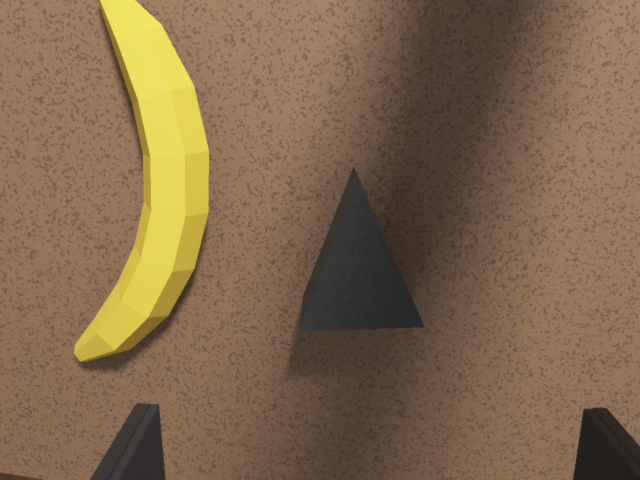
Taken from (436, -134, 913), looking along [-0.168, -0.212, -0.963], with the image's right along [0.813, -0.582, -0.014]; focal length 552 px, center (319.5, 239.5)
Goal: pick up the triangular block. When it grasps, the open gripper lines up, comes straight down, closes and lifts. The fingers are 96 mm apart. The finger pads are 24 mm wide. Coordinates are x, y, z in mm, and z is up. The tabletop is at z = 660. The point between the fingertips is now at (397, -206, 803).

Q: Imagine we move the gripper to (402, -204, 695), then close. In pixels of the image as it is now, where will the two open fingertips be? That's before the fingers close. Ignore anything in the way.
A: (242, 275) and (472, 277)

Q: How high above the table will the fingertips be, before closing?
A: 35 mm

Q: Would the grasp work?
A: Yes.

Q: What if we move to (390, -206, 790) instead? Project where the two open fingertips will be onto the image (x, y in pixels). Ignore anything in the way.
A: (158, 428) and (531, 432)

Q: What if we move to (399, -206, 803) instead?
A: (172, 442) and (586, 446)

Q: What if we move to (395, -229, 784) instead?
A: (231, 465) and (582, 469)

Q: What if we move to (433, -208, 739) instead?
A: (305, 277) and (594, 279)

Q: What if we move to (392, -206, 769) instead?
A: (184, 382) and (511, 385)

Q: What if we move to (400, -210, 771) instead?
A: (213, 382) and (546, 385)

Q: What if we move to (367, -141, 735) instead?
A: (29, 227) and (315, 228)
